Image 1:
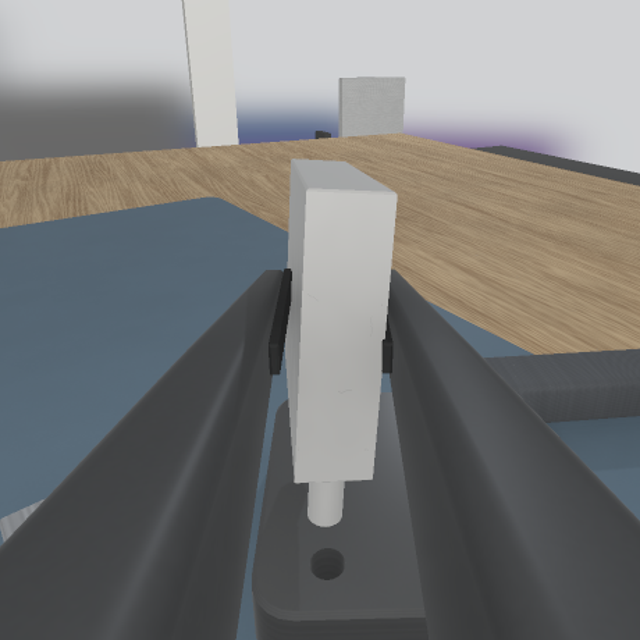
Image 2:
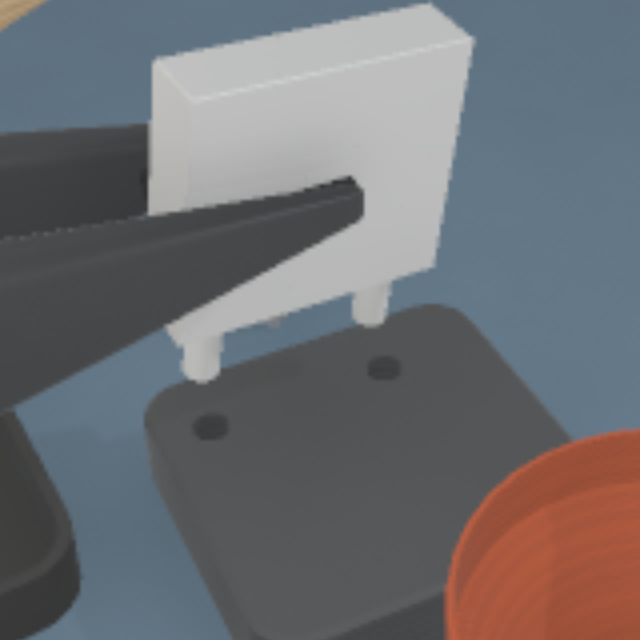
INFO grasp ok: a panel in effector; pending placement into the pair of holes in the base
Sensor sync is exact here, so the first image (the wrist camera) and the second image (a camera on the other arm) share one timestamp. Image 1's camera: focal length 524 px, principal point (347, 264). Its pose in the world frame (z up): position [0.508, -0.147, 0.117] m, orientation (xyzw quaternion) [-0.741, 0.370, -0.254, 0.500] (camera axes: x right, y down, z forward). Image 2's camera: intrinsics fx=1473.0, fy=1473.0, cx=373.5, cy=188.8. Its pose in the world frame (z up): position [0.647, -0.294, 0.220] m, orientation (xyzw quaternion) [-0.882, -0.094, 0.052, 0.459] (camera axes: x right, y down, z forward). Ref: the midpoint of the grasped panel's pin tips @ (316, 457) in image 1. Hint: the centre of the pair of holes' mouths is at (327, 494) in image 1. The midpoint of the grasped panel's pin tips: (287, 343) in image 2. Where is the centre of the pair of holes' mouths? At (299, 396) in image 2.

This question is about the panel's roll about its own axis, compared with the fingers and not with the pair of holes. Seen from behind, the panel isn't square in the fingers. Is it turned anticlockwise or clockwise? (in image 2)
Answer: anticlockwise
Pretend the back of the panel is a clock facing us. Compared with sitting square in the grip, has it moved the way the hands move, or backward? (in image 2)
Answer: It has moved backward, 6°.
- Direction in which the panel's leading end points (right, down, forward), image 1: [-0.06, 0.96, 0.27]
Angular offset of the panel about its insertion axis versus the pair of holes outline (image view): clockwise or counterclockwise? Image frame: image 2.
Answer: counterclockwise
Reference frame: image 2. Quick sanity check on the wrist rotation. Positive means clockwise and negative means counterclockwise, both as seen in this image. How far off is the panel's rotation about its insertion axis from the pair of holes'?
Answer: -6°
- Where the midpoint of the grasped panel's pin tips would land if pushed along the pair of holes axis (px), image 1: (317, 498)
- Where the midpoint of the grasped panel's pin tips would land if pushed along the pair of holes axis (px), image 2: (289, 390)
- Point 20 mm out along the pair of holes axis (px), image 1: (327, 429)
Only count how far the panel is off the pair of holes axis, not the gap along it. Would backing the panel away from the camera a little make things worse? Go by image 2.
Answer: Yes
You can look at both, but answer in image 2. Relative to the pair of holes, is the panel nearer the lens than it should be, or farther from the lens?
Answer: Farther
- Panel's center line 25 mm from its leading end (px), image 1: (321, 361)
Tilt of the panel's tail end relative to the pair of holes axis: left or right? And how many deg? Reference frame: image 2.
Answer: 7 deg right
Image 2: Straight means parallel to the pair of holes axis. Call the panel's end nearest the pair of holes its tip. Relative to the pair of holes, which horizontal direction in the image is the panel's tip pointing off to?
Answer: Left
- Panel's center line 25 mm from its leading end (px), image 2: (298, 242)
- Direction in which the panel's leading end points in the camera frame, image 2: [-0.12, 0.81, 0.57]
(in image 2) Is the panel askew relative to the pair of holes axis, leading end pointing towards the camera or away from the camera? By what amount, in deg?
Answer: 1 deg away
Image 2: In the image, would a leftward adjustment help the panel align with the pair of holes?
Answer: No
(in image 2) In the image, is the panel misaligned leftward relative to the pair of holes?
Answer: Yes
